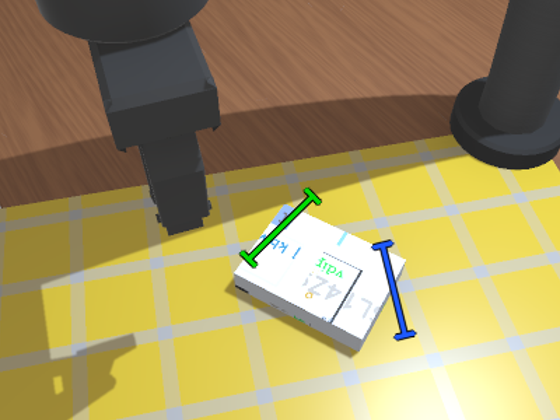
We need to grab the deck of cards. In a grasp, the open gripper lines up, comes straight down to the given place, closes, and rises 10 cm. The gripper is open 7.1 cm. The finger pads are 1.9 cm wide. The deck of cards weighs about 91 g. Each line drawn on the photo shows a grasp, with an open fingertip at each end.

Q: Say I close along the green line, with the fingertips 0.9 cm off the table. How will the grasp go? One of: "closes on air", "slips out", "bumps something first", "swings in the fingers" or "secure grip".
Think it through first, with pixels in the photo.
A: Open fingertips: (248, 259) and (312, 196)
Way in: a finger hits the deck of cards at (249, 252).
Answer: bumps something first
